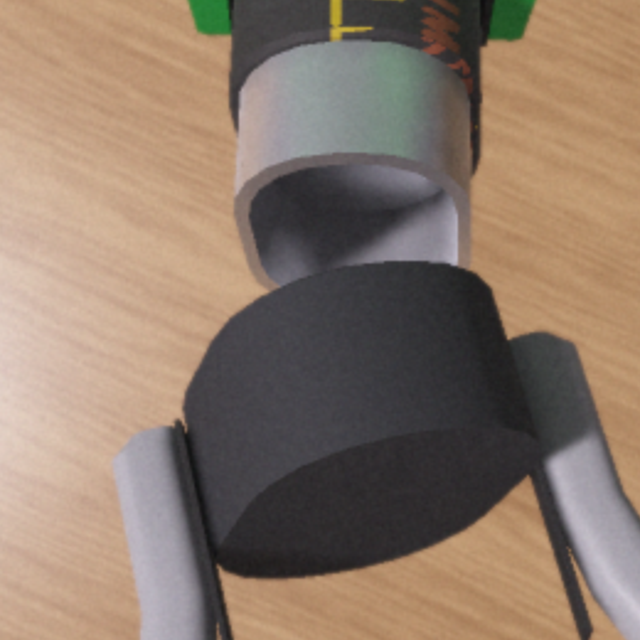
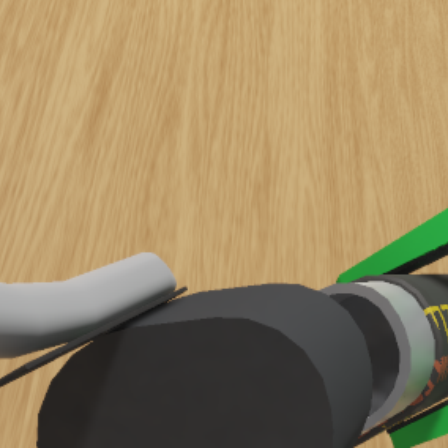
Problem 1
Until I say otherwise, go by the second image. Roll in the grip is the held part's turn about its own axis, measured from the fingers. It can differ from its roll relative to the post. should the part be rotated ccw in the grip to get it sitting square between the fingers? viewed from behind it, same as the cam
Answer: yes
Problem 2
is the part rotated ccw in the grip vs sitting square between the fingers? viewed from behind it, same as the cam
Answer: no
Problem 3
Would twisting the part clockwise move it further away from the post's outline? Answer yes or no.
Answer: Yes
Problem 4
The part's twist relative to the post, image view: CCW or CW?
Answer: CW
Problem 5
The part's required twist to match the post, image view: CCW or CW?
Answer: CCW
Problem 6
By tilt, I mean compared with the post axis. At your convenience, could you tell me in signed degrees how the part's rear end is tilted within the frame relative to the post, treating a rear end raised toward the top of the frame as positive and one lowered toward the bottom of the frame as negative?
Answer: -15°
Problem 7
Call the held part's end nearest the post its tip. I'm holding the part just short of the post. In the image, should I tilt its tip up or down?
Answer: Down
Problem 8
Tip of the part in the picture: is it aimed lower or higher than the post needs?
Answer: higher
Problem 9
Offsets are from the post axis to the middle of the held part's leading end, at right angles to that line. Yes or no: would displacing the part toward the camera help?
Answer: Yes
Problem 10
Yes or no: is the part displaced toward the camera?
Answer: No
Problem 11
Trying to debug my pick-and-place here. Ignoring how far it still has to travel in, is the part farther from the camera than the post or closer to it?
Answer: Farther
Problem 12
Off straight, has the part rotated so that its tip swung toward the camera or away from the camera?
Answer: Away from the camera
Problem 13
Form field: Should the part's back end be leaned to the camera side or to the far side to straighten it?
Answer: The back end should be leaned 2° to the far side.
